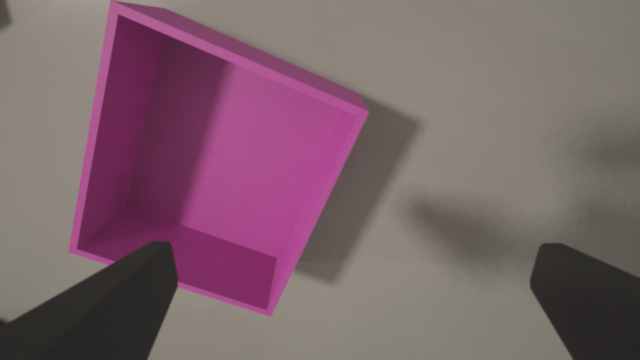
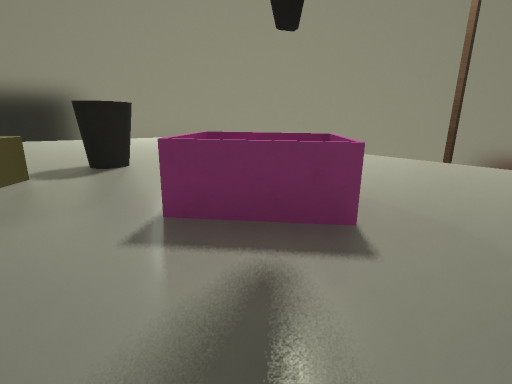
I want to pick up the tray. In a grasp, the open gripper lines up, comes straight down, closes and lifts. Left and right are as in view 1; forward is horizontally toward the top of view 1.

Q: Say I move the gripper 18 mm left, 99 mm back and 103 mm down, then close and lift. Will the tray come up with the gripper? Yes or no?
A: No
